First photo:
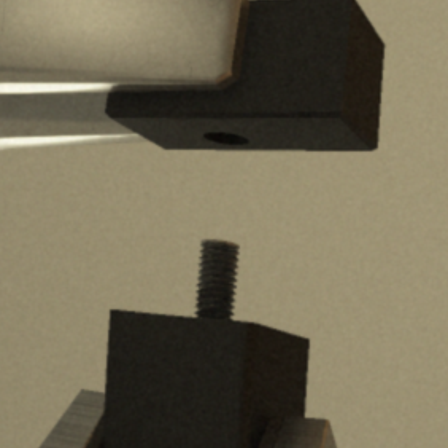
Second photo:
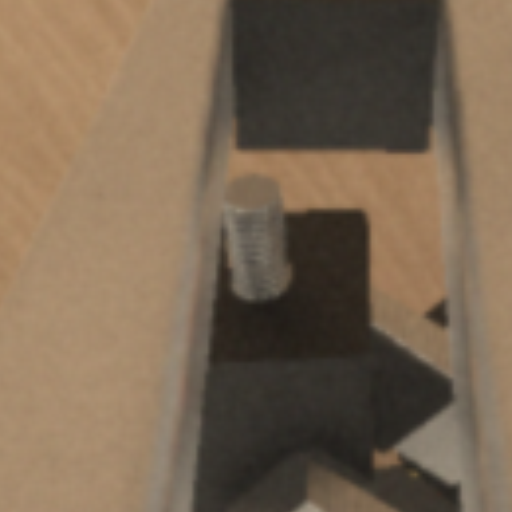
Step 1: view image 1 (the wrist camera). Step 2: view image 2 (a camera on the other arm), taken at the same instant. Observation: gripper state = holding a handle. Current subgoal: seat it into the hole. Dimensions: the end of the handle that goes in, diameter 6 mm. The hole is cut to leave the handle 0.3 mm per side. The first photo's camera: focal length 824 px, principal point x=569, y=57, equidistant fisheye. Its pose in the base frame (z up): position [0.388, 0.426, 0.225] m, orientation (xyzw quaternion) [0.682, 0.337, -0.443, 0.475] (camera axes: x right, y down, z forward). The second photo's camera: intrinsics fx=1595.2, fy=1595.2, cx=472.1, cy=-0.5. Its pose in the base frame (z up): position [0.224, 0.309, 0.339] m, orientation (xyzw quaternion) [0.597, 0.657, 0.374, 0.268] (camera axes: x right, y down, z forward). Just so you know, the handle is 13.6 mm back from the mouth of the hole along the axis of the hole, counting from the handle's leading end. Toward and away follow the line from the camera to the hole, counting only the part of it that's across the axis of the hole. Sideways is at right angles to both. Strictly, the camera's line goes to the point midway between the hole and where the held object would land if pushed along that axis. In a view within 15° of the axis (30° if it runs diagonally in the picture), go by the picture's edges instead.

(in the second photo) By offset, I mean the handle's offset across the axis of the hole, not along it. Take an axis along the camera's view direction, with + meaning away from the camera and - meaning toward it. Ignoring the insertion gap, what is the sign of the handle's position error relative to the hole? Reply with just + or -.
-
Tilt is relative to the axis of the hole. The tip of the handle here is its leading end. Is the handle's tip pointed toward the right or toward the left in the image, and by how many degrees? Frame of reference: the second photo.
Toward the left, 3°
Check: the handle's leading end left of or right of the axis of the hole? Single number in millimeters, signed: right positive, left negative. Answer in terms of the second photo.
-6.3
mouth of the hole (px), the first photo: x=226, y=138
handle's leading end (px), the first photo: x=220, y=243
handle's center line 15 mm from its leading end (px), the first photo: x=211, y=348
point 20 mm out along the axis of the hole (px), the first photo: x=213, y=284
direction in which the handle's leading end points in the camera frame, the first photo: [-0.01, -0.91, 0.41]
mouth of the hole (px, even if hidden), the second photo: x=317, y=63
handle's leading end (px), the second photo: x=251, y=191
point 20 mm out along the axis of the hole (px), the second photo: x=316, y=226
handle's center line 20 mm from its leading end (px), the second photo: x=266, y=340
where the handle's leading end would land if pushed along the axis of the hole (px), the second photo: x=249, y=77
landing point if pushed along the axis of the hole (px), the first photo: x=229, y=150
